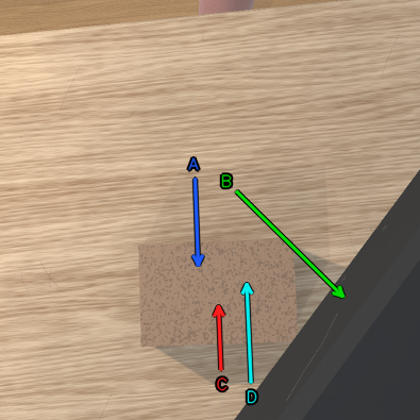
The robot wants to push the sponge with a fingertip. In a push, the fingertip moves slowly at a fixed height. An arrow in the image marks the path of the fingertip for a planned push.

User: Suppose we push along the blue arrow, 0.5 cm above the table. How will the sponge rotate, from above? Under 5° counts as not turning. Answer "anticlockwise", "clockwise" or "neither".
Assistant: anticlockwise
